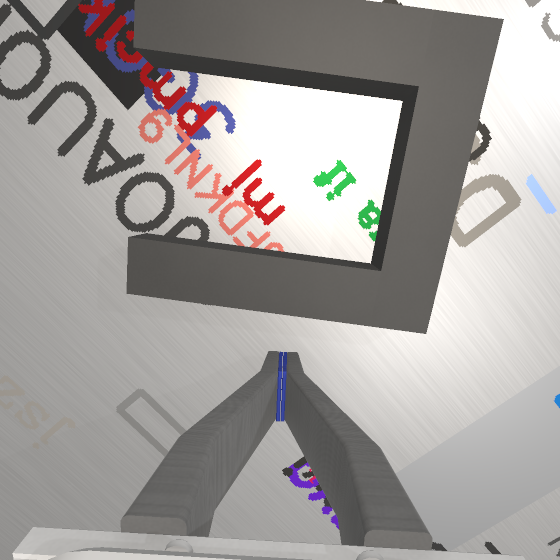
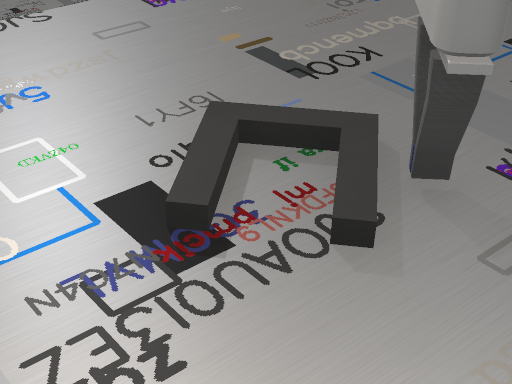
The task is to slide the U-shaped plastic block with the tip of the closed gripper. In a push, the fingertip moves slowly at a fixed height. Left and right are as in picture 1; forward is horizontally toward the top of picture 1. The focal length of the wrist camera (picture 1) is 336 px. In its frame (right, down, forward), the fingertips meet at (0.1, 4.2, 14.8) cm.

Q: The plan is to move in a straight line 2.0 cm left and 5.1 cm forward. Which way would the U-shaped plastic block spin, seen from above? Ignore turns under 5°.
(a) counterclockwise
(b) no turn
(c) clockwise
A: c

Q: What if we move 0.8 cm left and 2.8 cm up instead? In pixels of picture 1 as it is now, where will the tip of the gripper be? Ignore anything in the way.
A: (258, 413)
